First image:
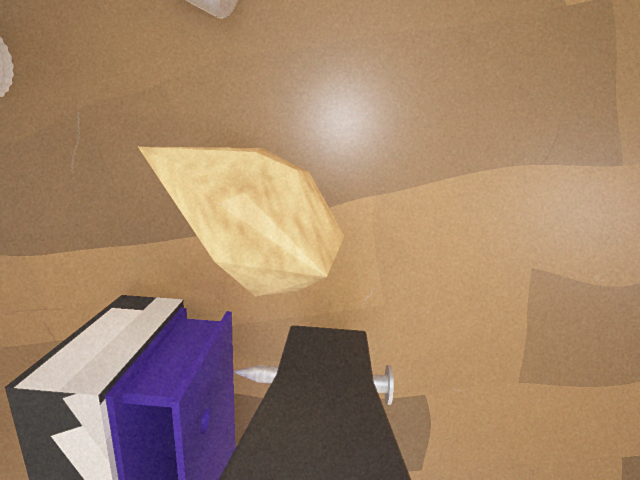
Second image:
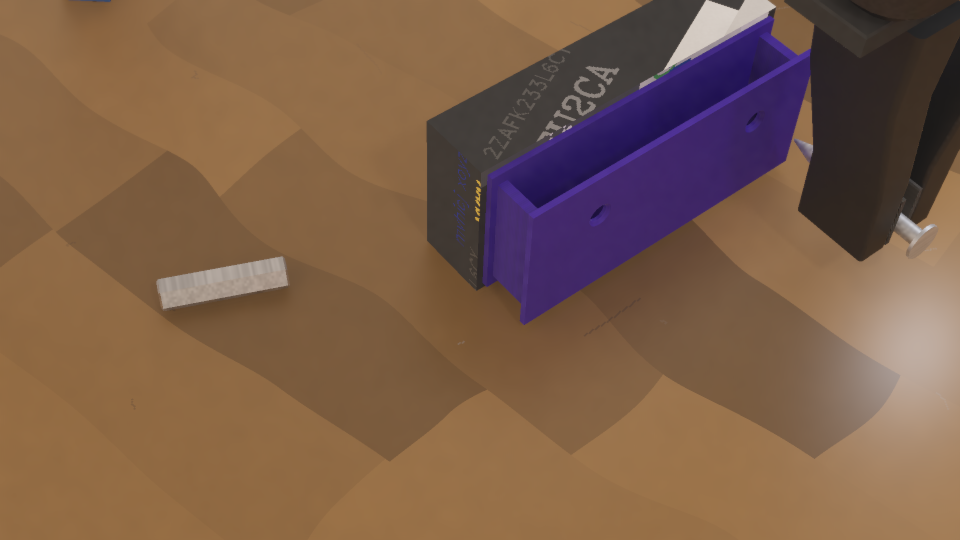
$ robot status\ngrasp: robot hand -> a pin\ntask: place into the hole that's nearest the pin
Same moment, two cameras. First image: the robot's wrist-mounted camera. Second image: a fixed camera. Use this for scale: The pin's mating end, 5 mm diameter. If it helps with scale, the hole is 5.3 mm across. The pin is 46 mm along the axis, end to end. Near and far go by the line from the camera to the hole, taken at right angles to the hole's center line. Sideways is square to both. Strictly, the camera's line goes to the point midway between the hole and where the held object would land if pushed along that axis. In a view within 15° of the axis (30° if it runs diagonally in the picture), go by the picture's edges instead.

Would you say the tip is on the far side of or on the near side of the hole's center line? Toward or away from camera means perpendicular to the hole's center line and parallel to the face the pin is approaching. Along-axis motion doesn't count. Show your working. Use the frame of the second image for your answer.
The second image: tip at [794, 139], hole at [755, 121]
The first image: tip at [234, 371], hole at [205, 420]
Let g be the gap along the axis, d the offset away from the second image's camera, and s the offset downward in the second image
s ≈ -2.9 mm
In the second image it looks 11.5 mm out along the axis: 0.91 g + 0.41 d = 11.5
In the first image it looks -13.7 mm across the axis (down is positive): -1.0 d + 0.06 s = -13.7
Solving: g = 6.5 mm, d = 13.5 mm
So: far side

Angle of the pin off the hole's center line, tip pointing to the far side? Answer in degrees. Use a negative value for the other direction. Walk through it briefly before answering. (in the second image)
Tip at [794, 139]
30 mm back along its center line: [876, 204]
If it were straight, that would be at [876, 204]
The difference has a component of 0.0 px to the far side
At about 1.22 px/mm, that's 0.0 / 1.22 = 0.0 mm
Its tail end leans asin(0.0 / 30) = 0° that way
So: 0
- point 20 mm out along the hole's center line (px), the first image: [274, 426]
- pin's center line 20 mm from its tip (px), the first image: [301, 377]
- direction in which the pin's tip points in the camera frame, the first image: [-1.00, -0.07, 0.04]
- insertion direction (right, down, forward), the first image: [-1.00, -0.07, 0.04]
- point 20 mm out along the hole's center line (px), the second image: [809, 165]
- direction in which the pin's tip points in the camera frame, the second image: [-0.62, -0.62, 0.48]
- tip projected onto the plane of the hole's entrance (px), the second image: [777, 126]
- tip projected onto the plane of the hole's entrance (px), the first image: [213, 369]
